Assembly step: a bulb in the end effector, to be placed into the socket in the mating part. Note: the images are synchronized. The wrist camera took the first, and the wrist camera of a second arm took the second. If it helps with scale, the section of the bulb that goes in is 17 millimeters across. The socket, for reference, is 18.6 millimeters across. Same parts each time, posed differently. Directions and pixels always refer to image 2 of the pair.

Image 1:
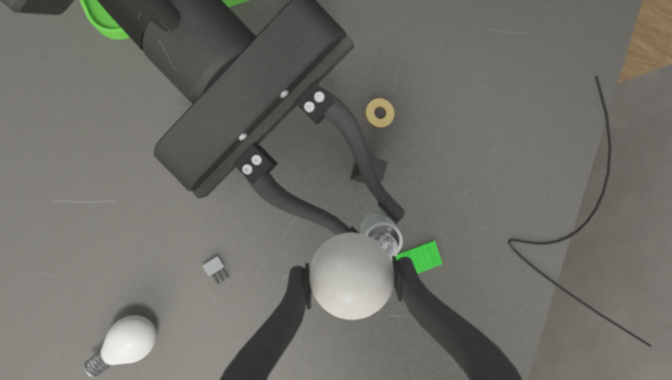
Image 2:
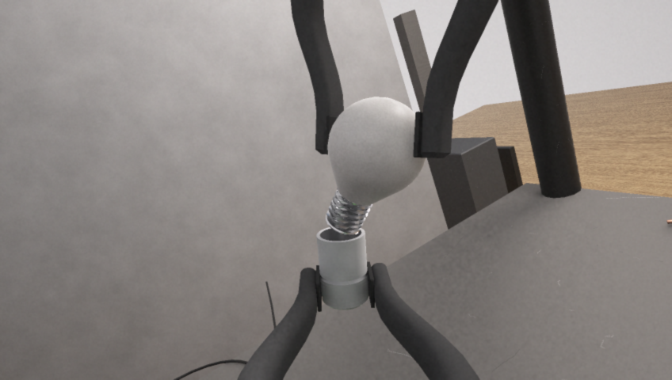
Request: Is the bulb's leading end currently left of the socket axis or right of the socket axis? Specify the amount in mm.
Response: right, 1 mm
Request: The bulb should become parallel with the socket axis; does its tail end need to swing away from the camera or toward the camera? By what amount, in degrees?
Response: away, 18 deg
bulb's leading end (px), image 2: [342, 223]
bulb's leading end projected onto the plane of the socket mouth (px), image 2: [342, 232]

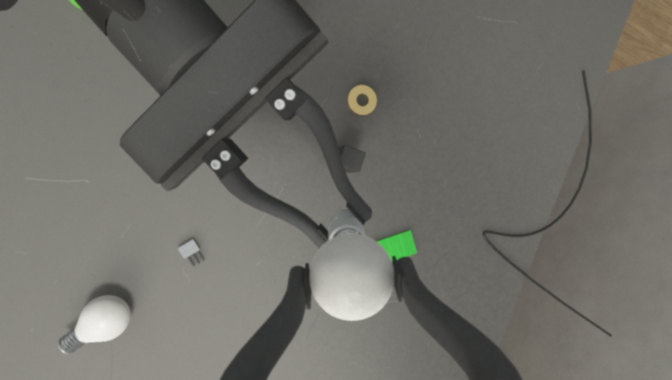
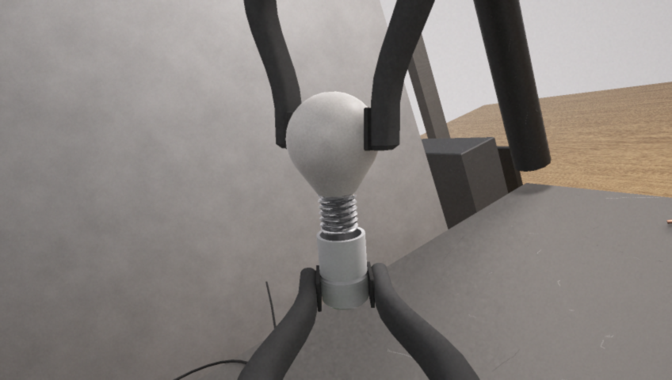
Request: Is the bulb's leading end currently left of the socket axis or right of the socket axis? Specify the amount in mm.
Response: 0 mm
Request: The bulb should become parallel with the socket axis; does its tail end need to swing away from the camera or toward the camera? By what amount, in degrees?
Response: 0 deg
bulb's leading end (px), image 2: [339, 229]
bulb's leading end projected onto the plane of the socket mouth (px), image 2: [339, 233]
